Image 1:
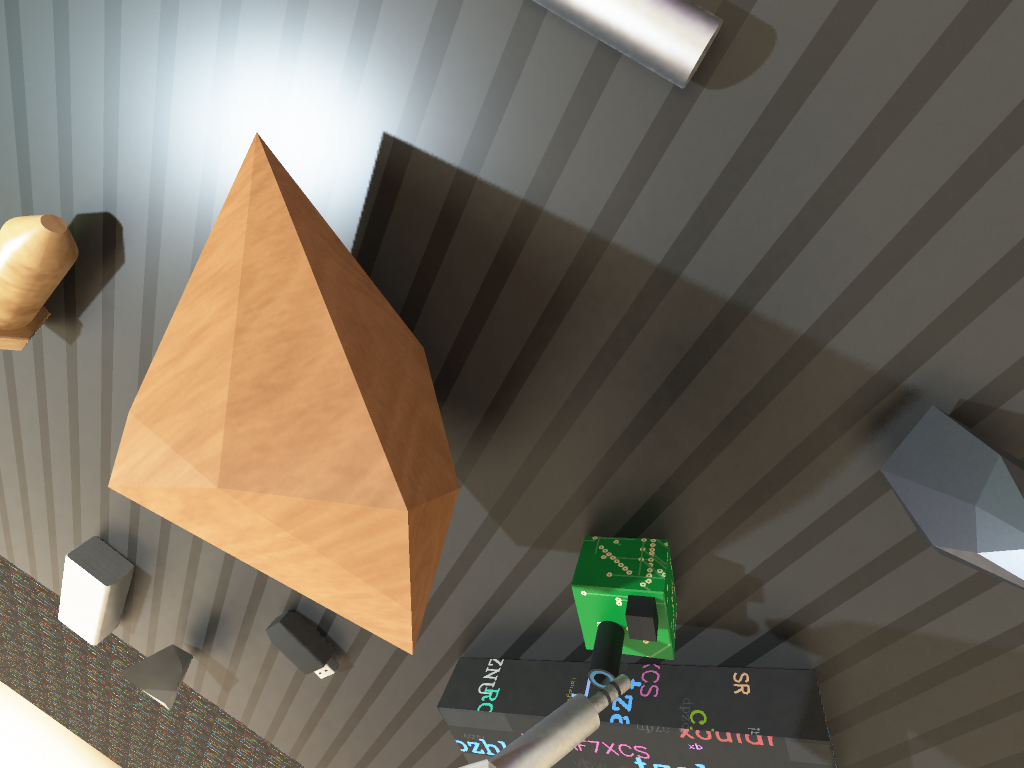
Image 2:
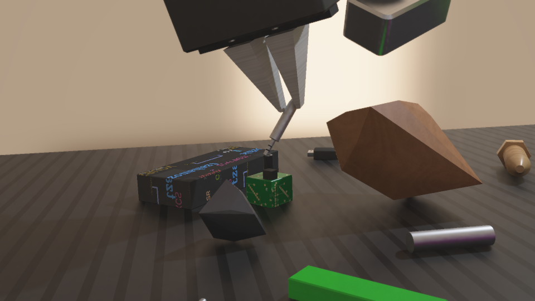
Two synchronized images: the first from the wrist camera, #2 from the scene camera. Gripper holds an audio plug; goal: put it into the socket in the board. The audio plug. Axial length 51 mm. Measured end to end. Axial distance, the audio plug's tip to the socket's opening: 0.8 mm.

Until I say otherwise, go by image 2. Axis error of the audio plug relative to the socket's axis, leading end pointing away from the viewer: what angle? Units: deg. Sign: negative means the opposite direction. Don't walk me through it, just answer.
-16
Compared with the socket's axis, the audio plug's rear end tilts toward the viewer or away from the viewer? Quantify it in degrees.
16° away
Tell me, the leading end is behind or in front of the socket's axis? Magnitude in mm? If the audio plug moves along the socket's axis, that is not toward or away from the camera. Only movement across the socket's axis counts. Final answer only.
6.5 mm in front
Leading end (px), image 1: [626, 680]
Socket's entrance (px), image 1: [602, 679]
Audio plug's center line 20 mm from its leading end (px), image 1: [568, 725]
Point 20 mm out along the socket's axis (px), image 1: [587, 761]
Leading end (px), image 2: [264, 155]
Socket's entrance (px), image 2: [268, 154]
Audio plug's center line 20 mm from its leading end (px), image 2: [277, 132]
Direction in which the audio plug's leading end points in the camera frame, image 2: [-0.48, 0.87, -0.09]
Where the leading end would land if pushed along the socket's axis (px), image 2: [264, 156]
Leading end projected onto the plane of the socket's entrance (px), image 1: [627, 676]
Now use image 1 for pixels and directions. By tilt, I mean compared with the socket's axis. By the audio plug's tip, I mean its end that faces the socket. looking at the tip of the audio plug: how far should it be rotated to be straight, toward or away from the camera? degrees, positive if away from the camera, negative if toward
-7°
